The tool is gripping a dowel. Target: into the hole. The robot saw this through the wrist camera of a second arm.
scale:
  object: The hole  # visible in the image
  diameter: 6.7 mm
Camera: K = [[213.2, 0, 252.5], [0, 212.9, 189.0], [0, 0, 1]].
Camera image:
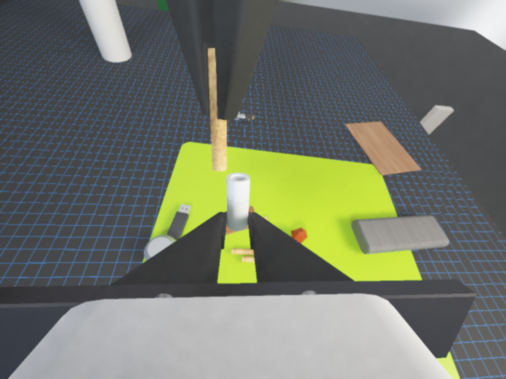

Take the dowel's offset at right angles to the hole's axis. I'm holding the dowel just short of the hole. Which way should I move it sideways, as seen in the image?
Right.

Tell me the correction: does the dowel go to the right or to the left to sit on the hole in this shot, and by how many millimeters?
To the right, 9 millimeters

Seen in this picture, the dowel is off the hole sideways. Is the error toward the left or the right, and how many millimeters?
Toward the left, 9 mm

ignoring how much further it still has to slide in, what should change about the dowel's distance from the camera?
make it farther
